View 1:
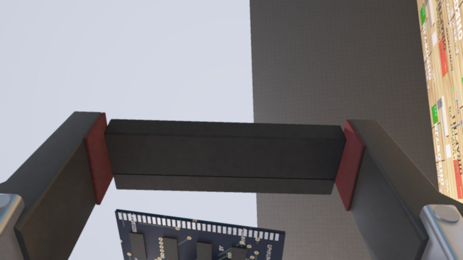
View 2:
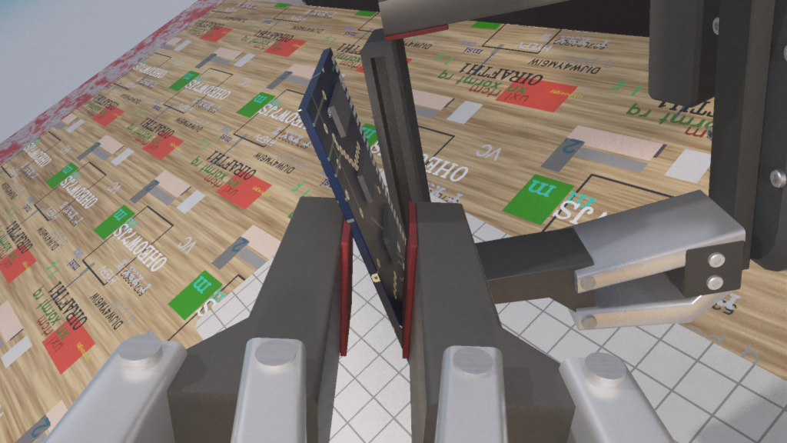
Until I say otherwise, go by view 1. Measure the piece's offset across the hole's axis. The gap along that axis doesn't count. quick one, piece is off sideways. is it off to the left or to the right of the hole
to the left
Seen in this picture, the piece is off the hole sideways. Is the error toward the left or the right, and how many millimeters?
Toward the left, 9.7 mm
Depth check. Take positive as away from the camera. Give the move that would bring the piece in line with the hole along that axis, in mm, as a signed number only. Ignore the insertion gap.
-1.4
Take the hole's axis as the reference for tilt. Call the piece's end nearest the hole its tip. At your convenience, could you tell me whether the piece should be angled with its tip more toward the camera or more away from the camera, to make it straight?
Toward
